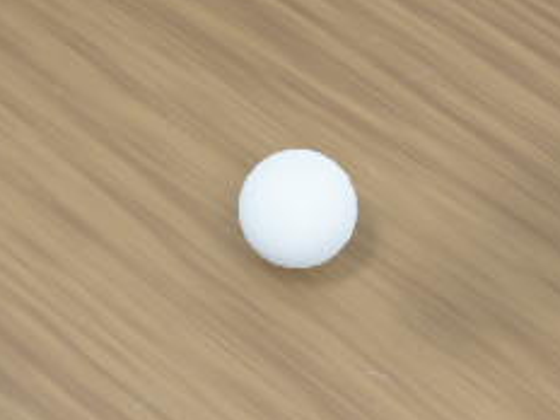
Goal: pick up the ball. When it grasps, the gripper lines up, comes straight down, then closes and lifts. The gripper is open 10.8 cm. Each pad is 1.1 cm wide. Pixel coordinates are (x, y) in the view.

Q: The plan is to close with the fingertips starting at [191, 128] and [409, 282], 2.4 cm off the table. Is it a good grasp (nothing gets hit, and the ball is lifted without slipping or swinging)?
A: Yes
